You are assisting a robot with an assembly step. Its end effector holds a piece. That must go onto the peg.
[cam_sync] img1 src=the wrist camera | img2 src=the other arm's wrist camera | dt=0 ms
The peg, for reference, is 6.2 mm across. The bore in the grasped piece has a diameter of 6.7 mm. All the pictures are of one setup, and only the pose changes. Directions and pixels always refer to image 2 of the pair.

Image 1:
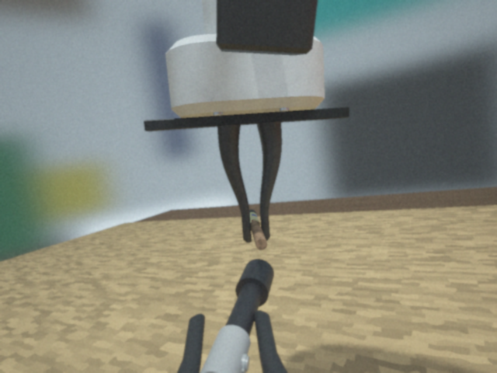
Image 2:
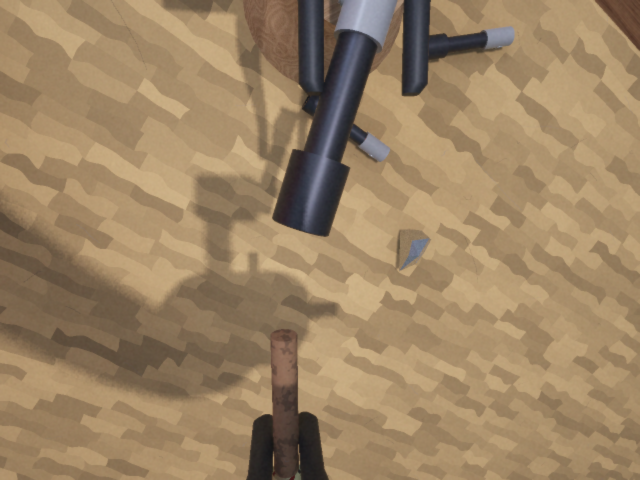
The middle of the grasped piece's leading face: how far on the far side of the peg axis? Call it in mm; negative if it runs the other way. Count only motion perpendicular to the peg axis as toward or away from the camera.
4

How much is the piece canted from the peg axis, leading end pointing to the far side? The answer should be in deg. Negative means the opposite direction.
-5
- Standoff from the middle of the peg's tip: 24 mm

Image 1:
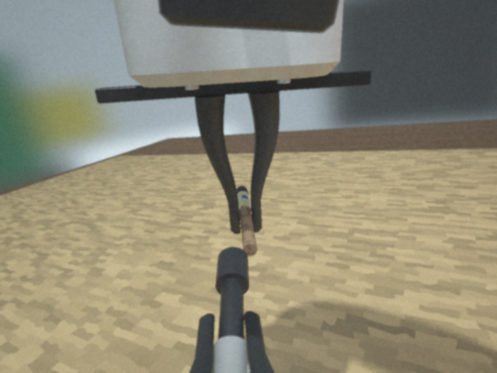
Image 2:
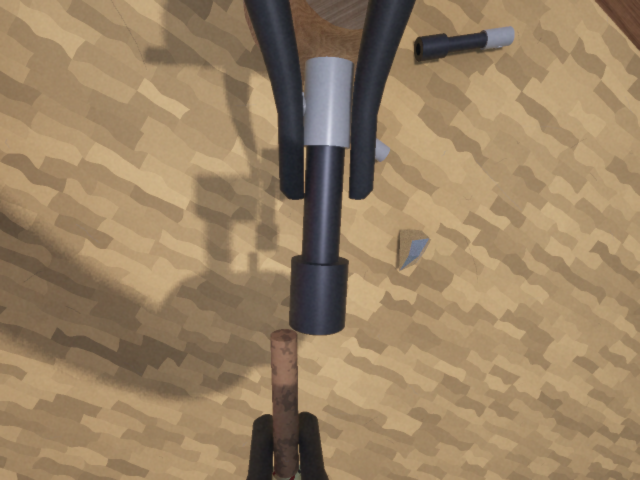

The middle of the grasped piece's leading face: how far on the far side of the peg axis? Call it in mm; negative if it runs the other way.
3

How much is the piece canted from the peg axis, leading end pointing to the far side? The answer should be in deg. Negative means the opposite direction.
-5
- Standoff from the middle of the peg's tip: 1 mm

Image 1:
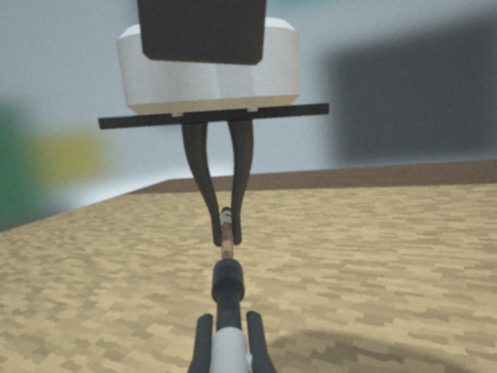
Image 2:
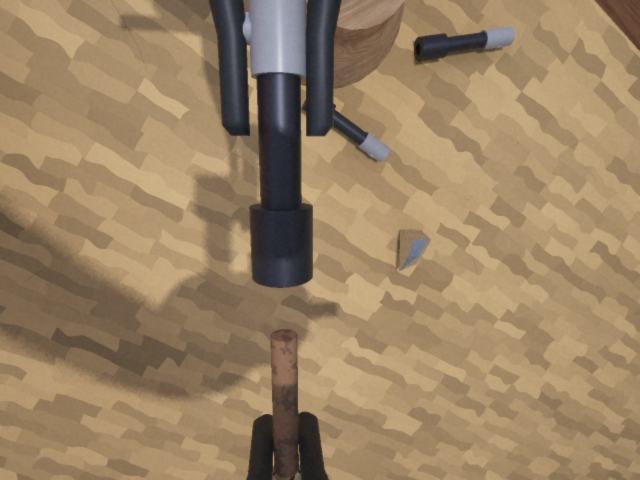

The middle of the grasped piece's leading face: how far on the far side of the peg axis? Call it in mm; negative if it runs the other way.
0

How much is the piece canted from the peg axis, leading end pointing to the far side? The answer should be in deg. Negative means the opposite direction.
0
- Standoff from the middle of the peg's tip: 14 mm

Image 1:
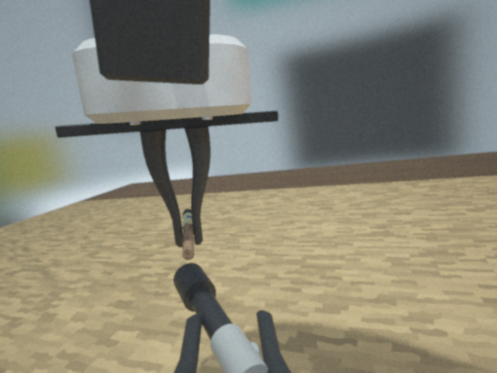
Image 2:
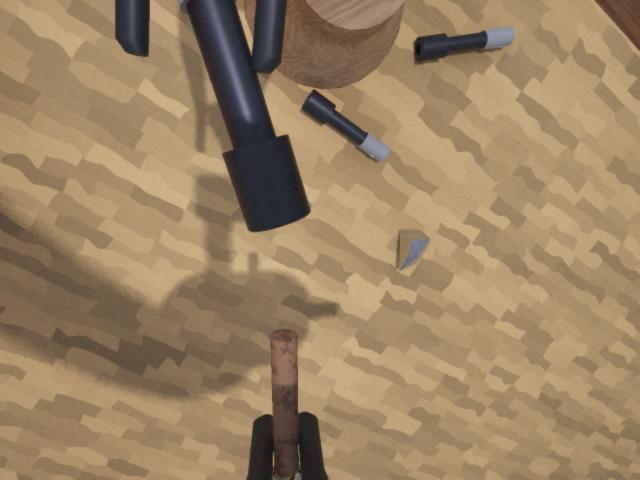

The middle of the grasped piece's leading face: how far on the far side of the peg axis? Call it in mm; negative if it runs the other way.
-3
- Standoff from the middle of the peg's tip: 27 mm

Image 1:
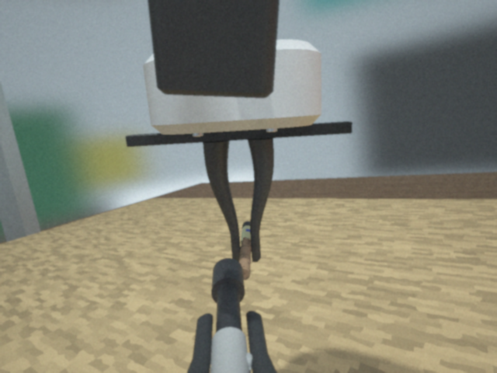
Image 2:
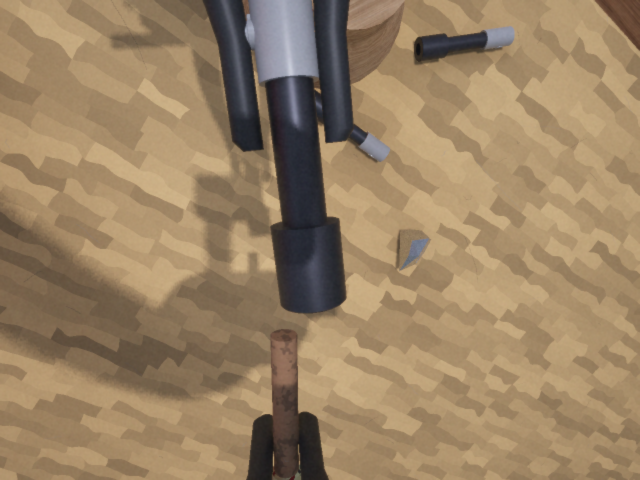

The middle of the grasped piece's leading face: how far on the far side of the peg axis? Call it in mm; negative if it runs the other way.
-9

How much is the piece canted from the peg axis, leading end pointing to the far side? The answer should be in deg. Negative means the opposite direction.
-1
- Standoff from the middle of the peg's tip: 12 mm

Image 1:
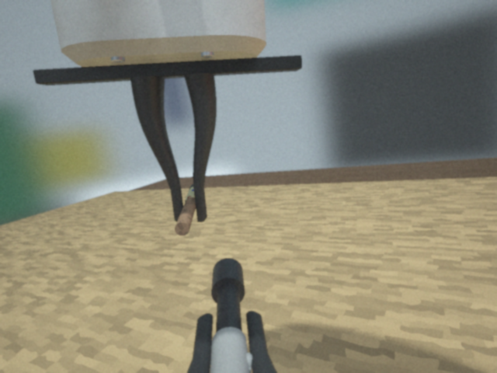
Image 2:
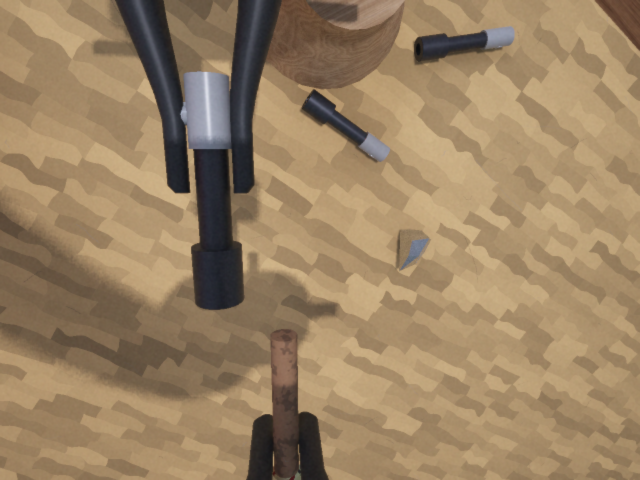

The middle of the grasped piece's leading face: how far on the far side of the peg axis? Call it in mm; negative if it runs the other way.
23

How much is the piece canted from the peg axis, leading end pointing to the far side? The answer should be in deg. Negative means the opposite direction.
0
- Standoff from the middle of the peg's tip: 0 mm
